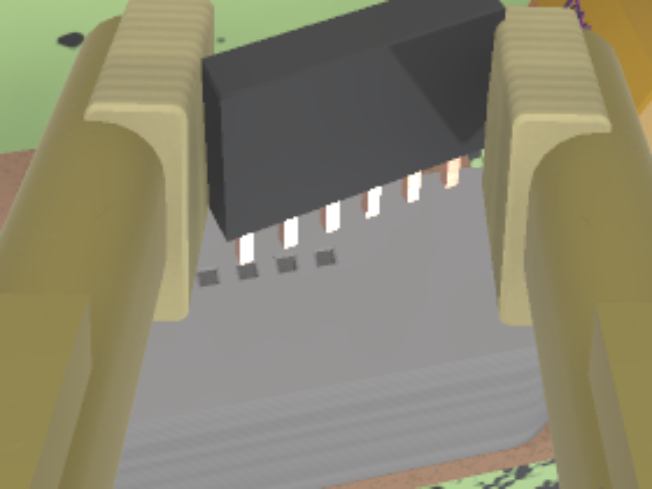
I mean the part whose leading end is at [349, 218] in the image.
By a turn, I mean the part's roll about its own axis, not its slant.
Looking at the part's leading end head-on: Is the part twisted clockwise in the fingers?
Yes
